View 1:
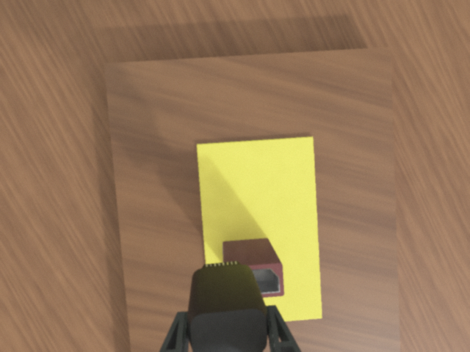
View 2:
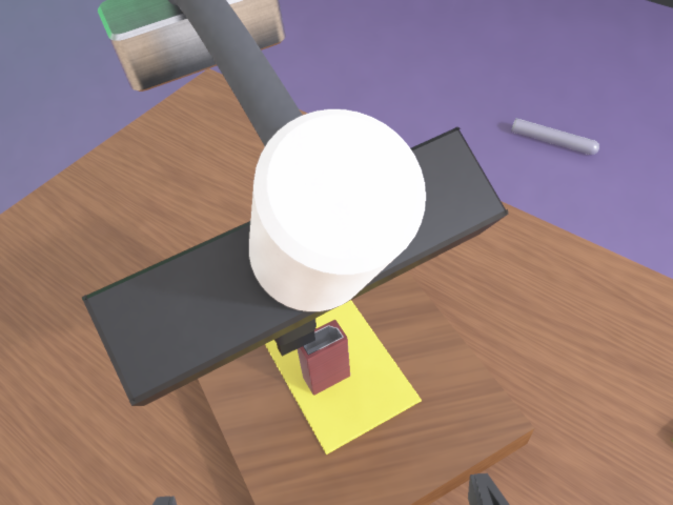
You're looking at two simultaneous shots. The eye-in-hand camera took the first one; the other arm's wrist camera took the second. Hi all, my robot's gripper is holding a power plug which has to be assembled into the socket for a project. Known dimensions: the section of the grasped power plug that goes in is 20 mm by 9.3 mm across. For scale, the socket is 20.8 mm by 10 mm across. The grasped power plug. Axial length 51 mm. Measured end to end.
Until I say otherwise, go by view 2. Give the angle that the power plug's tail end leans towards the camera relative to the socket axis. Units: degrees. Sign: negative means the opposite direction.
-1
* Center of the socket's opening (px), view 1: [254, 282]
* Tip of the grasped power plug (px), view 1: [221, 273]
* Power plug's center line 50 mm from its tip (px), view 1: [229, 332]
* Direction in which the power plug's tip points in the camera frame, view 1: [-0.08, -0.06, 1.00]
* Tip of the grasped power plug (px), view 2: [295, 342]
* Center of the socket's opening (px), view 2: [321, 338]
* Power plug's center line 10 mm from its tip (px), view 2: [293, 331]
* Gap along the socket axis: 0.5 mm
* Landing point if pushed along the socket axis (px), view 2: [295, 342]
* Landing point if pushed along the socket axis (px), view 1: [221, 272]
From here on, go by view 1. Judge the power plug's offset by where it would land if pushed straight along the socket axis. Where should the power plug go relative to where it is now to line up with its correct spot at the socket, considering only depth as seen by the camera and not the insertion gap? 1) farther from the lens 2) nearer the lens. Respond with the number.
1
